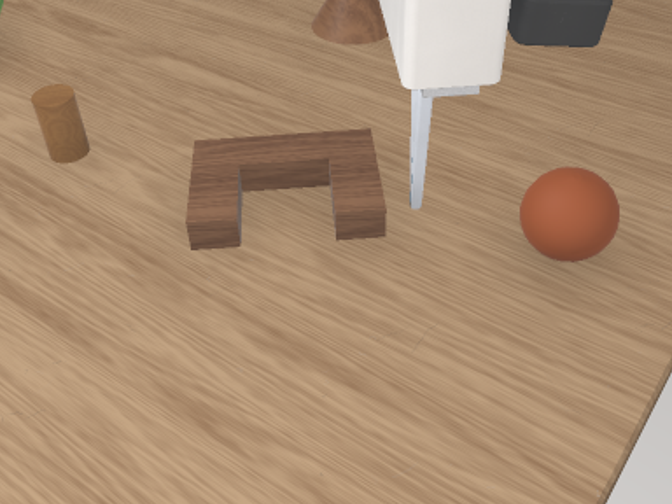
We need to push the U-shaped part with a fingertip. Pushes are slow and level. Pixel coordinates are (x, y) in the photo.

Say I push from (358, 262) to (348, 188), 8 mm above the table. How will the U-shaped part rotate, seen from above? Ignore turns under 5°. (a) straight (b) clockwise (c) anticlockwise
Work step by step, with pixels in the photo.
In the photo, it goes mostly up.
The center of mass is at (285, 179).
The push's line passes right of the center of mass.
Pushing up, right of the center of mass, turns it counterclockwise.
Answer: c
